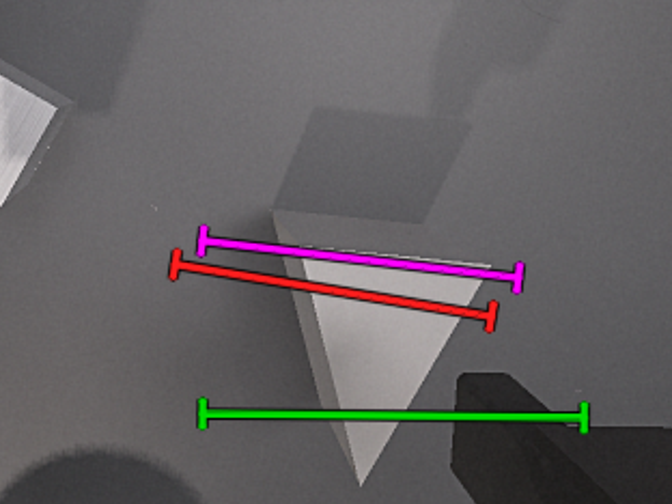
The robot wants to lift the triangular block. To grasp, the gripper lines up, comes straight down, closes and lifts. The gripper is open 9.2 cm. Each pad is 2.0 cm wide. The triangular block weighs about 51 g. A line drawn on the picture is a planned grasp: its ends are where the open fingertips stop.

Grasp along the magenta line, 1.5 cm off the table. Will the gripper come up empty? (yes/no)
no
